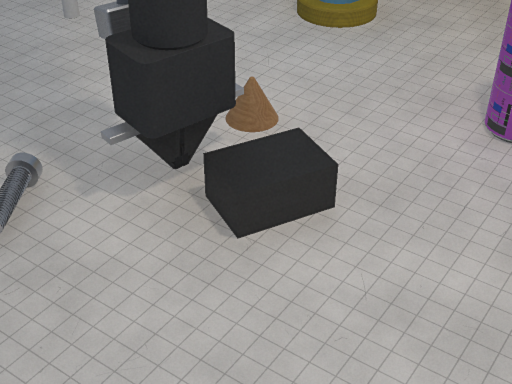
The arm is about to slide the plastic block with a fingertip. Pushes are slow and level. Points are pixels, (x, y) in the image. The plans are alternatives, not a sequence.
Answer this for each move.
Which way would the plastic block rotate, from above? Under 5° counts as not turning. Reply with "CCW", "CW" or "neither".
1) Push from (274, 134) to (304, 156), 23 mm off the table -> CW
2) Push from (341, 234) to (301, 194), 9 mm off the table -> CCW
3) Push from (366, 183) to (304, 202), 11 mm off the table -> CW
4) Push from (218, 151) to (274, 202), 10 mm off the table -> CCW
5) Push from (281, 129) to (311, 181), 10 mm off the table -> CW
